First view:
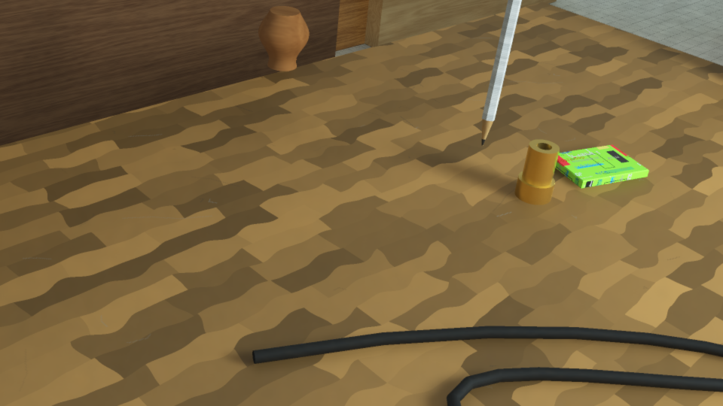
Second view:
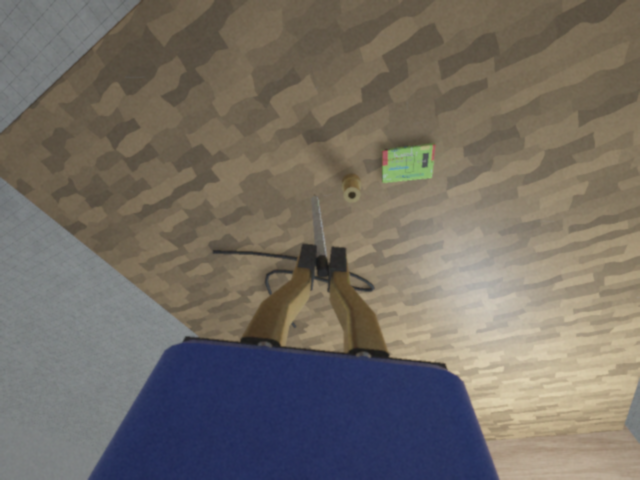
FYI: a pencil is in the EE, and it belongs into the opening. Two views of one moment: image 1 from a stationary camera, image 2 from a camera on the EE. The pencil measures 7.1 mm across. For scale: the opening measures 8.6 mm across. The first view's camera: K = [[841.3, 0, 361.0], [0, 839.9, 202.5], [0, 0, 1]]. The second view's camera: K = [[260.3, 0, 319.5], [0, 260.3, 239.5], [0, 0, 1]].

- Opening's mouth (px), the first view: [544, 146]
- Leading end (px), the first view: [482, 145]
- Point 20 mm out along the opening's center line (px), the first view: [552, 114]
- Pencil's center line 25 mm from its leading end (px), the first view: [492, 101]
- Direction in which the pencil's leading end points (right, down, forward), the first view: [-0.16, 0.93, 0.34]
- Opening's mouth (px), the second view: [352, 195]
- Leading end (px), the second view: [314, 194]
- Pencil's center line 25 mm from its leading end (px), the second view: [315, 202]
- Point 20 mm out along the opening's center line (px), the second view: [352, 204]
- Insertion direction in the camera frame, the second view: [0.07, -0.59, 0.81]
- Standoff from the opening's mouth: 0.0025 m
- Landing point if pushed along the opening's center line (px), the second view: [314, 193]
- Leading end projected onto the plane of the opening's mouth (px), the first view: [481, 149]

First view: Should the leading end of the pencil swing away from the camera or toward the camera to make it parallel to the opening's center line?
Away

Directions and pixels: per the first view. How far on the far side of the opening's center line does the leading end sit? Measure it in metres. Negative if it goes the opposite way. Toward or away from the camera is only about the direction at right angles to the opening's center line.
-0.0193

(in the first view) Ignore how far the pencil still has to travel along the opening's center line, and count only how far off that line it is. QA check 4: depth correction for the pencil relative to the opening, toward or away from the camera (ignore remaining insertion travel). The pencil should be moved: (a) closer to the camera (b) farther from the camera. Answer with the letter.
b

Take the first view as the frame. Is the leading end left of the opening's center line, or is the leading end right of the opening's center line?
Left

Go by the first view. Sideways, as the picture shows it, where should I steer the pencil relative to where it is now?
Further right

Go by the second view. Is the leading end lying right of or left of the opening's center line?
Left

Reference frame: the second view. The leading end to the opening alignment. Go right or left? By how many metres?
Right, 0.0386 m

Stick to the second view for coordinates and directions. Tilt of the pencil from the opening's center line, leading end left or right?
Left
